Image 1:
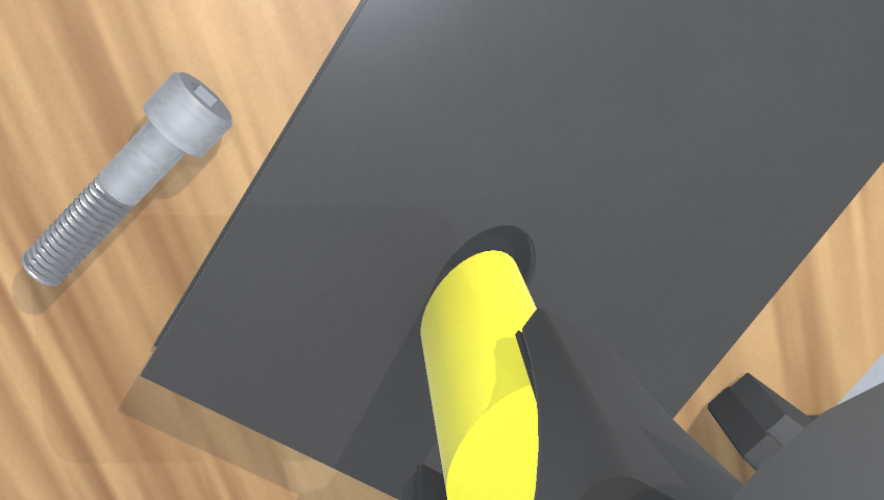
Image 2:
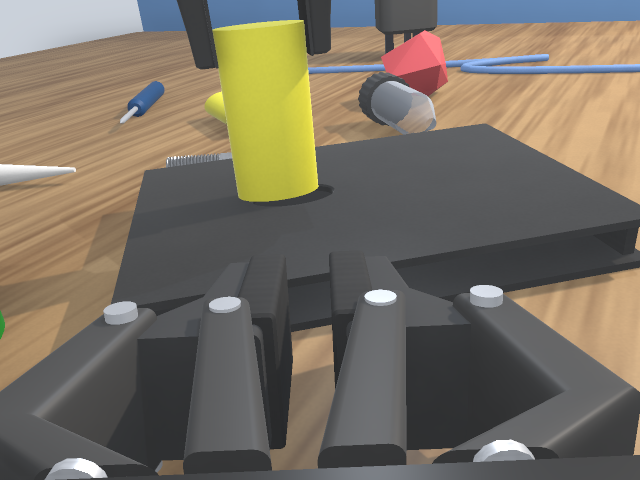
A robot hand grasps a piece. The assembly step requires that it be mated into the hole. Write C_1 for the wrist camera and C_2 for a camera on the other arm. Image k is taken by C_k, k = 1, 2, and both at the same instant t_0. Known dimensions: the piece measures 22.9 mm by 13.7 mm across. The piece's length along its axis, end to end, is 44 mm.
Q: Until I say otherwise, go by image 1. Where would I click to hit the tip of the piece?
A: (469, 306)
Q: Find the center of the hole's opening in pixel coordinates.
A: (481, 286)
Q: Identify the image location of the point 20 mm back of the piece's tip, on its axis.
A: (486, 362)
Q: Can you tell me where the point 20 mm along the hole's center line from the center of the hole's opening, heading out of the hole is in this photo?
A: (499, 338)
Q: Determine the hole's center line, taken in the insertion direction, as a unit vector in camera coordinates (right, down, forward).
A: [-0.10, -0.37, 0.93]
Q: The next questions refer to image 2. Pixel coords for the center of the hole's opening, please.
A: (292, 194)
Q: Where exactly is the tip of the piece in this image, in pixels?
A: (278, 190)
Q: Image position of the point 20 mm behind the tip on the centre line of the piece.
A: (270, 121)
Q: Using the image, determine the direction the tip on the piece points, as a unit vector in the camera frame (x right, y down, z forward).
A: [0.08, 0.89, 0.45]
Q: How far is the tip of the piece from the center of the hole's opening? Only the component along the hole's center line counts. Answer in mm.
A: 1.6 mm
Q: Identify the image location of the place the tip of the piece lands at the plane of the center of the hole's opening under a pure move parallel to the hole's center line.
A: (279, 196)
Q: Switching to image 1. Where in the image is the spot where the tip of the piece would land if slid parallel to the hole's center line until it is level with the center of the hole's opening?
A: (468, 302)
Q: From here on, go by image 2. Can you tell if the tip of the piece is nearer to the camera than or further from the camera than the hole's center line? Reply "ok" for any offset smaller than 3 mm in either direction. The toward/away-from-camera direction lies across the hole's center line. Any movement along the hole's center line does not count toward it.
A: ok
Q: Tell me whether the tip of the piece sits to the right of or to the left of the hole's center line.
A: Left
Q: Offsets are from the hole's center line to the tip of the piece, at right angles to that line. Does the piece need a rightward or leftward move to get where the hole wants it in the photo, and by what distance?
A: Rightward, 3.8 mm
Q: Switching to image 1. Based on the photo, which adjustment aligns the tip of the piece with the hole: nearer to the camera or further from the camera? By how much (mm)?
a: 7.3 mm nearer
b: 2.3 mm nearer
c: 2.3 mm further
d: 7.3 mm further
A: b
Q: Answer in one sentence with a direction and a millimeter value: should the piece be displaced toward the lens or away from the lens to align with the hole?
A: It should be displaced 2.3 mm toward the lens.
